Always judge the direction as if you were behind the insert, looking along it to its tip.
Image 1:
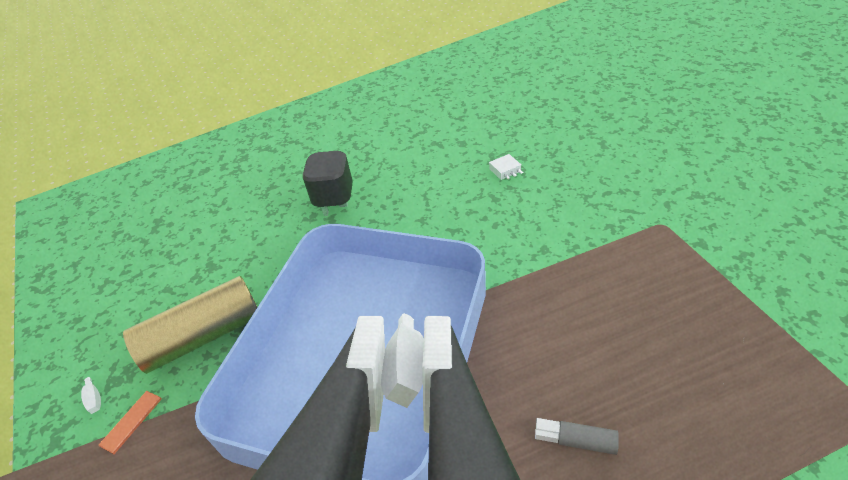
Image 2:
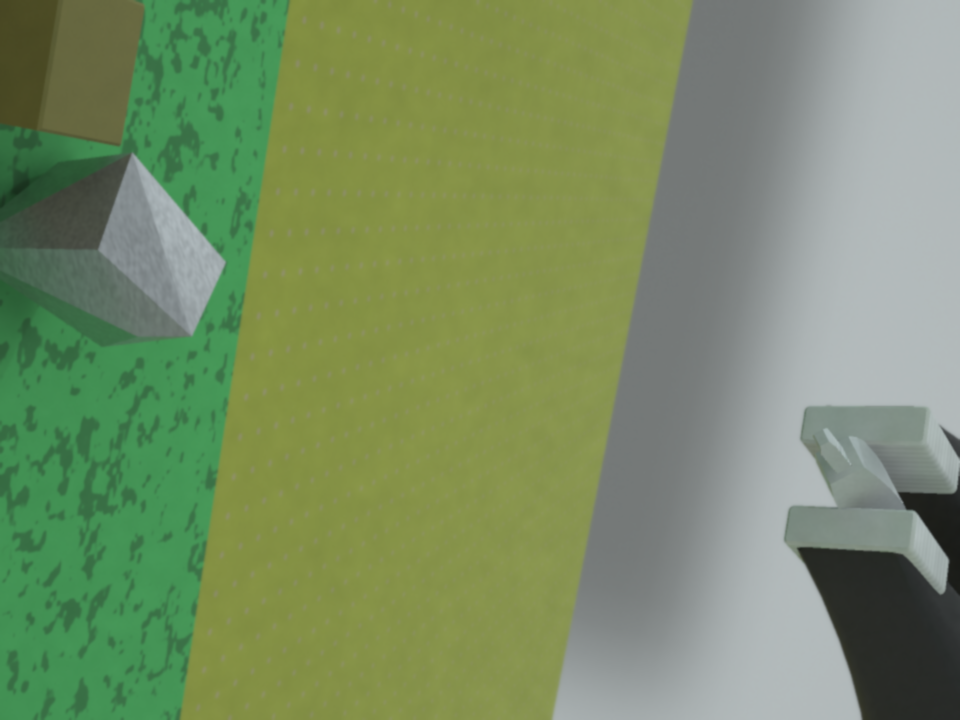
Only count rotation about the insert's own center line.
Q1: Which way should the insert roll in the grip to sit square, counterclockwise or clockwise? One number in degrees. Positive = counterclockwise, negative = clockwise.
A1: 31
